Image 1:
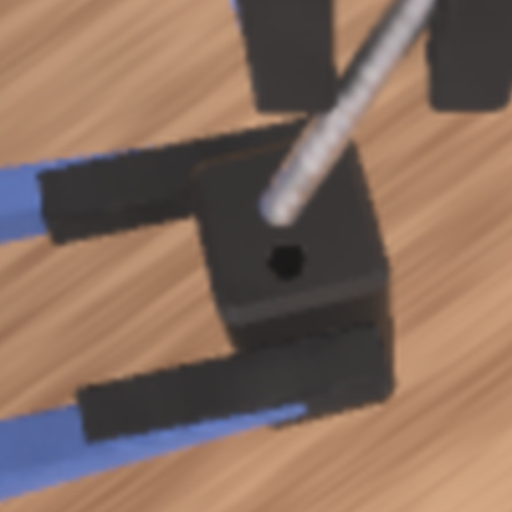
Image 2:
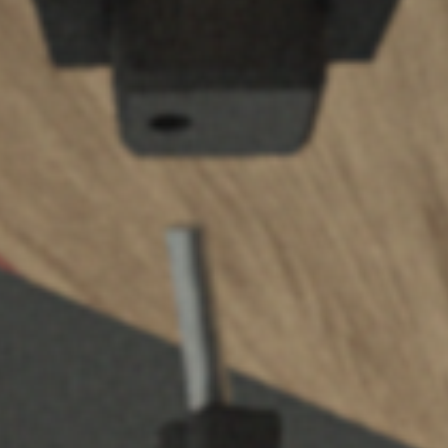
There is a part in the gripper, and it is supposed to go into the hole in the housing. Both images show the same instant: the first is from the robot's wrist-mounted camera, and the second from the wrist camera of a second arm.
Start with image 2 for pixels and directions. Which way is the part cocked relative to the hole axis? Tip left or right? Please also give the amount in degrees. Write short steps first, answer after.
Tip at (185, 225)
20 mm back along its center line: (210, 398)
If it were straight, that would be at (190, 410)
The difference has a component of 21.9 px right
At about 9.39 px/mm, that's 21.9 / 9.39 = 2.3 mm
Its back end leans asin(2.3 / 20) = 7° that way, so its tip points left
Answer: Left, 7 deg

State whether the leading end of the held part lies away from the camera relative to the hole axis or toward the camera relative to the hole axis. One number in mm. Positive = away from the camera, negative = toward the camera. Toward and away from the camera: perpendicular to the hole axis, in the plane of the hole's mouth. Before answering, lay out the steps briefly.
Image 2: tip at (185, 225), hole at (170, 123)
Image 1: tip at (278, 209), hole at (286, 260)
Let g be the gap along the axis, d the offset away from image 2's camera, and s the offset to the right in image 2
s ≈ 1.5 mm
In image 2 it looks 11.0 mm out along the axis: 0.92 g + 0.4 d = 11.0
In image 1 it looks 0.4 mm across the axis (right is positive): 1.0 d - 0.01 s = 0.4
Solving: g = 11.8 mm, d = 0.4 mm
Answer: 0.4

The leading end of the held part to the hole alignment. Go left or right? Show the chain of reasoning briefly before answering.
Tip at (185, 225), hole at (170, 123)
Gap along the axis ≈ 11.8 mm
Pushed straight in, it lands at (183, 125)
Its miss has a component of 13.4 px right
Scale that way ≈ 9.08 px/mm
Offset = 13.4 / 9.08 = 1.5 mm
Answer: Left

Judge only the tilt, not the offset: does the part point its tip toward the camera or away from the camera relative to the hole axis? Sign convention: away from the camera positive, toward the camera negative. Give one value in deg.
-30
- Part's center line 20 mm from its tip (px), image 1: (351, 98)
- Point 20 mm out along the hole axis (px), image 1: (269, 191)
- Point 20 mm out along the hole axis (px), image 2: (173, 298)
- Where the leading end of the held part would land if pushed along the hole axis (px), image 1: (287, 249)

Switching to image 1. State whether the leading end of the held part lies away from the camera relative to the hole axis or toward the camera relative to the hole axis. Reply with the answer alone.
Away

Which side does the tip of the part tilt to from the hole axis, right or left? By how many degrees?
Left, 30 deg

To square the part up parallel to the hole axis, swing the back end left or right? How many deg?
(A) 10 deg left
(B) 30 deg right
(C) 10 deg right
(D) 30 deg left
D
